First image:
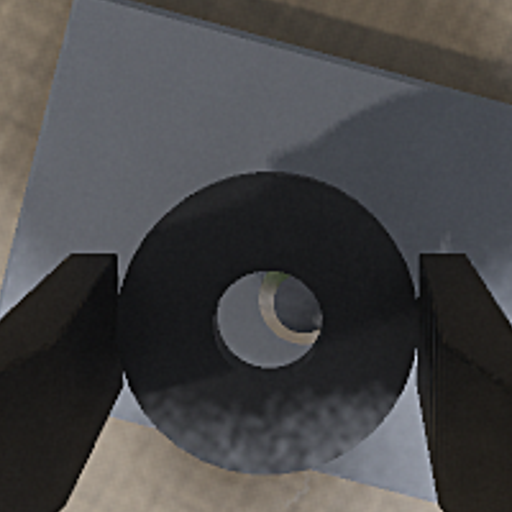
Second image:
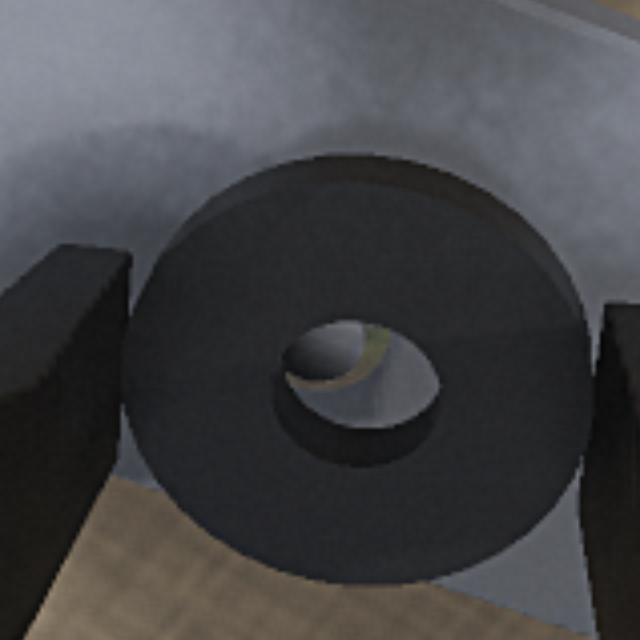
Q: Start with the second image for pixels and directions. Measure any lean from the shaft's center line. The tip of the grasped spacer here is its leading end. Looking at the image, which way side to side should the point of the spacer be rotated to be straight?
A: Left
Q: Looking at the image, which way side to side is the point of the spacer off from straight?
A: Right
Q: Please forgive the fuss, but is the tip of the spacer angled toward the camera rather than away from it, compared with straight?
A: Yes
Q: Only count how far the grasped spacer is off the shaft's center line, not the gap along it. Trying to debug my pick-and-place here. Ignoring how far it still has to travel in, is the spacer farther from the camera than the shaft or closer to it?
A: Closer
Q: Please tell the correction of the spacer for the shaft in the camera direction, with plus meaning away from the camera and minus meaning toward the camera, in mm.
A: +1.0 mm
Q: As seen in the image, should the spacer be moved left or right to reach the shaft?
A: Left
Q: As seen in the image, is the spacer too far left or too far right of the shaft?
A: Too far right
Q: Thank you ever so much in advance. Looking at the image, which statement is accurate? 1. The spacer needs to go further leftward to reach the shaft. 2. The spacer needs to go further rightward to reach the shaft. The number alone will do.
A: 1
